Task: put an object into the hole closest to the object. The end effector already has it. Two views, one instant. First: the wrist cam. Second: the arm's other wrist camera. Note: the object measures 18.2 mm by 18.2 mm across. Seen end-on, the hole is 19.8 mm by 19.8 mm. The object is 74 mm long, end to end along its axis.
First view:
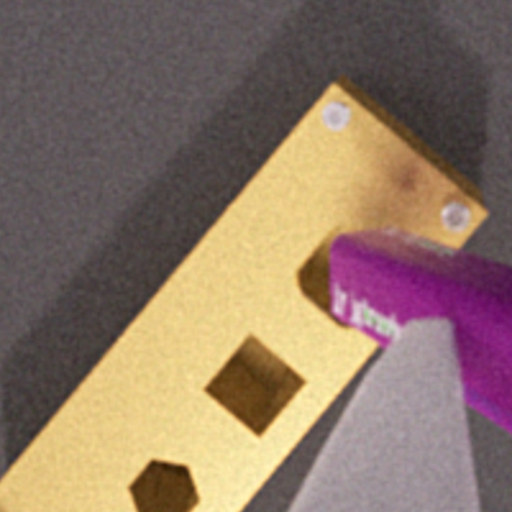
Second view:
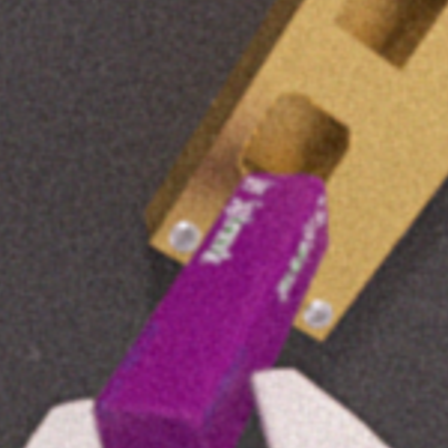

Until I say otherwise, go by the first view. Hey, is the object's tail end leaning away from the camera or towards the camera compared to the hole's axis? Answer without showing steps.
Towards
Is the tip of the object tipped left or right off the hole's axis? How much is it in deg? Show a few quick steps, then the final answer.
Tip at (367, 271)
50 mm back along its center line: (489, 330)
If it were straight, that would be at (347, 387)
The difference has a component of 131.2 px right
At about 6.1 px/mm, that's 131.2 / 6.1 = 21.5 mm
Its tail end leans asin(21.5 / 50) = 25° that way, so its tip points left
Answer: Left, 25°
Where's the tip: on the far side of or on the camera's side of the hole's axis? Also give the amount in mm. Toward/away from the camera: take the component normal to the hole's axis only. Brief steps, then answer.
The first view: tip at (367, 271), hole at (345, 277)
The second view: tip at (286, 213), hole at (297, 151)
Let g be the gap along the axis, d the offset away from the first view's camera, and s the offset to the right in the first view
s ≈ 4.6 mm
In the first view it looks -2.3 mm out along the axis: 0.36 g + 0.93 d - 0.03 s = -2.3
In the second view it looks 8.4 mm out along the axis: 0.34 g - 0.68 d - 0.65 s = 8.4
Solving: g = 16.3 mm, d = -8.6 mm
Answer: Camera's side, 8.6 mm
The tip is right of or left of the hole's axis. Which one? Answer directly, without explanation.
Right
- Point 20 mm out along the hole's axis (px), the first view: (337, 312)
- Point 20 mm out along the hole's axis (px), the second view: (318, 179)
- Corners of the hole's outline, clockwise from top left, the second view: (287, 86), (359, 136), (306, 211), (234, 166)
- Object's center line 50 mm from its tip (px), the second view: (205, 357)
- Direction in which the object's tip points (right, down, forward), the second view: [0.31, -0.64, 0.70]
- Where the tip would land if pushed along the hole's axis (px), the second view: (271, 189)
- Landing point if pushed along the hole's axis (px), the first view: (371, 246)
